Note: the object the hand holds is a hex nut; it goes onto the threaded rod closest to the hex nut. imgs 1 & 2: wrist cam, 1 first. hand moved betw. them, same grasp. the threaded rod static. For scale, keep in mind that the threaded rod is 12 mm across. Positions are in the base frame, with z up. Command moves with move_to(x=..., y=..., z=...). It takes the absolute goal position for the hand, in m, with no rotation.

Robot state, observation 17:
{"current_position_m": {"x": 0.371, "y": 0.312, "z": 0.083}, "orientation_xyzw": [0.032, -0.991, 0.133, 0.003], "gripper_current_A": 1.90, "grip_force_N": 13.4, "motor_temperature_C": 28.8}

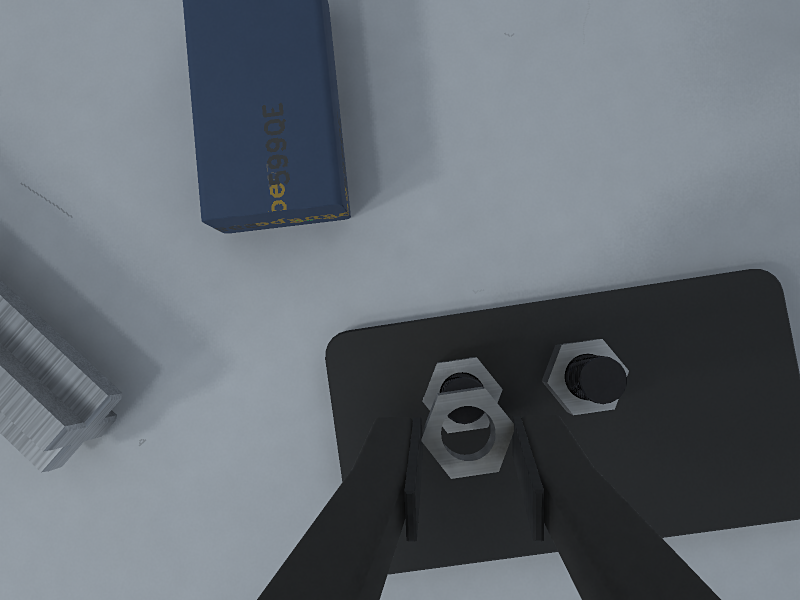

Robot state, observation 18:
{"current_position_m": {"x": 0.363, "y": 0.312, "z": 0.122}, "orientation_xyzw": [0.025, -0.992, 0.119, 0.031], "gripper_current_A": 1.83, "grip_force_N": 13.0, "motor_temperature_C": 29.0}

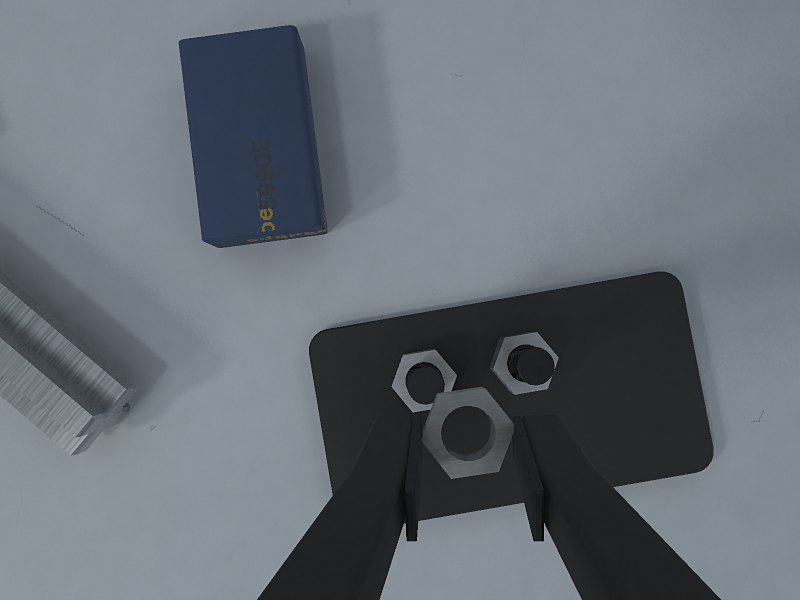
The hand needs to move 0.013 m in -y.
move_to(x=0.363, y=0.299, z=0.122)
